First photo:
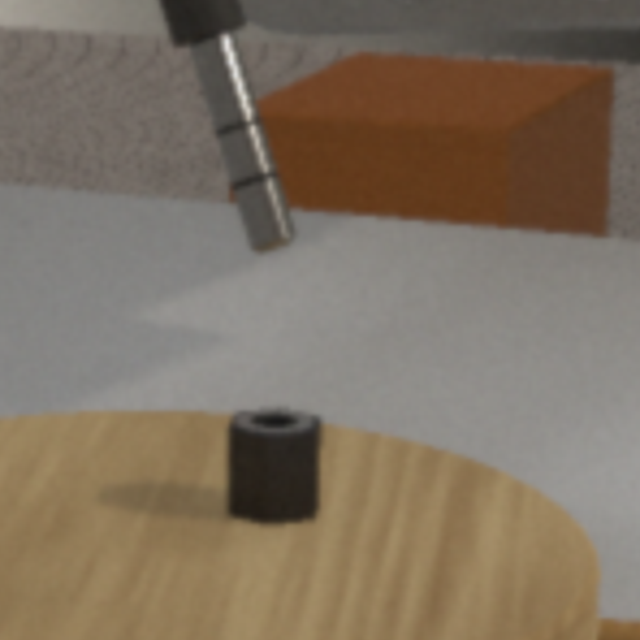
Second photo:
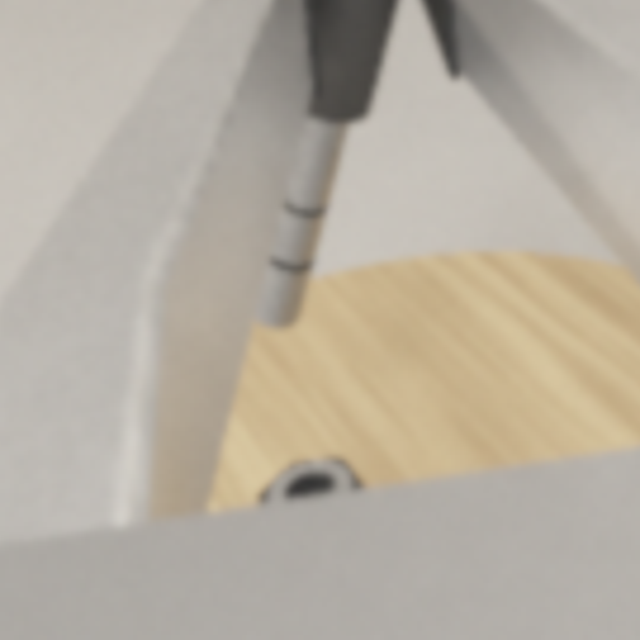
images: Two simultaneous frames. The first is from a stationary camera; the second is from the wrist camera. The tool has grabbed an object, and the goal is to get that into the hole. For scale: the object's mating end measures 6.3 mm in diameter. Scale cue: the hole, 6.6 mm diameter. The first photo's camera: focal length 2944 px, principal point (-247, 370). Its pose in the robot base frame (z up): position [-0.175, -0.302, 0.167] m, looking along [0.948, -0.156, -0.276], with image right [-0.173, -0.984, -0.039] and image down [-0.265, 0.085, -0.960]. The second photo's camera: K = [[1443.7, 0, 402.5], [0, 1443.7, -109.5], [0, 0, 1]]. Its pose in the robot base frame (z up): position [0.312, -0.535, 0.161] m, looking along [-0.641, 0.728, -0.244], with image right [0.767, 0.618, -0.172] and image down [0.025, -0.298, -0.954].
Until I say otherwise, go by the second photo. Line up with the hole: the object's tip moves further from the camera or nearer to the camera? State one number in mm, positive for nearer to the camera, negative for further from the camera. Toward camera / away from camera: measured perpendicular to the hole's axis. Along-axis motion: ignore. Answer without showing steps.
0.0
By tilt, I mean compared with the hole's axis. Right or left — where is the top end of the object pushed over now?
It is pushed over to the right.
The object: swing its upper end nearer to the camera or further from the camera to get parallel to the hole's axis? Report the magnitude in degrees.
10° further
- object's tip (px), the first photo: (275, 249)
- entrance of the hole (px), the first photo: (274, 421)
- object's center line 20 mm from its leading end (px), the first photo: (231, 106)
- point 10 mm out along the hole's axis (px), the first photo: (275, 350)
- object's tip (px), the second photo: (273, 318)
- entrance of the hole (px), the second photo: (310, 488)
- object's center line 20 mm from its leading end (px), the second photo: (308, 176)
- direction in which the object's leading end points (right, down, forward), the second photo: [-0.23, 0.92, 0.32]
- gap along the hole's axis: 24.0 mm
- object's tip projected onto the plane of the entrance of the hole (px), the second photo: (310, 488)
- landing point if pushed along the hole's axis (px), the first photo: (273, 421)
